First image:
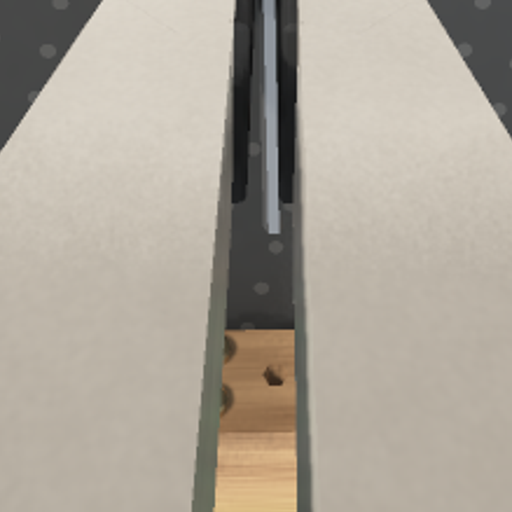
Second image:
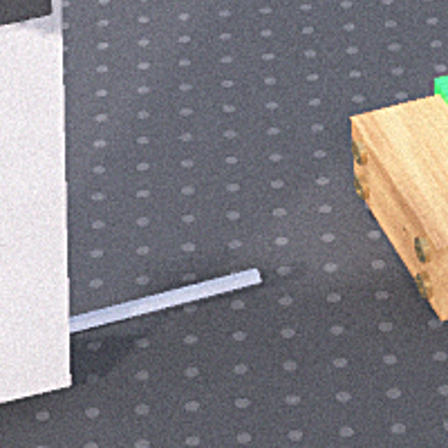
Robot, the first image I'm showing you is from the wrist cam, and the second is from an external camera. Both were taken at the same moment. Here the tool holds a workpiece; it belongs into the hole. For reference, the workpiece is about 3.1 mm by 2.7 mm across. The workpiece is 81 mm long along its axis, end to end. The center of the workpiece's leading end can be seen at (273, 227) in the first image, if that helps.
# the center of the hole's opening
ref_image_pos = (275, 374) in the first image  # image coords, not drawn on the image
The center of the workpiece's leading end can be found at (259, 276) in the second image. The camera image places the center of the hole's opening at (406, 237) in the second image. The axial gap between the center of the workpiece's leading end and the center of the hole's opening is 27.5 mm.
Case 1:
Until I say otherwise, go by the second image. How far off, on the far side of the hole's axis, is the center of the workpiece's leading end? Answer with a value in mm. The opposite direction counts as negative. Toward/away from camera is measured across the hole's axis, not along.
+0.3
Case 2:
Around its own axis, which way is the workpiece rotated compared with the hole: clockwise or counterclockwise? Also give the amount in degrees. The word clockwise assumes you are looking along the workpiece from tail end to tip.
Unclear from this view: probably between 16.0° clockwise and 12.0° counterclockwise. A closer look or another angle would help.
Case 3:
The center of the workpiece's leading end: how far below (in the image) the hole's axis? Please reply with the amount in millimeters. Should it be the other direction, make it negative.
0.0
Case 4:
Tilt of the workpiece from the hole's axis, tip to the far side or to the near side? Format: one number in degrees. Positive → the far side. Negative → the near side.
0.0
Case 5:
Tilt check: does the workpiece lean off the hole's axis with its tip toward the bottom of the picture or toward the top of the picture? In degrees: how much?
0.0°
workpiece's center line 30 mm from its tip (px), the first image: (270, 49)
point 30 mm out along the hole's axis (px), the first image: (272, 214)
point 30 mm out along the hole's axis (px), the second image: (246, 279)
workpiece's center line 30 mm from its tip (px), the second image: (95, 320)
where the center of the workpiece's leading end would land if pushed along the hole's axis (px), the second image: (406, 237)
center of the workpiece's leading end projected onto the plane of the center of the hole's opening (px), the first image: (276, 372)
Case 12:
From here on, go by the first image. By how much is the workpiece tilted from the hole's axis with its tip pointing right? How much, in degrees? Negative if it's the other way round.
0.0
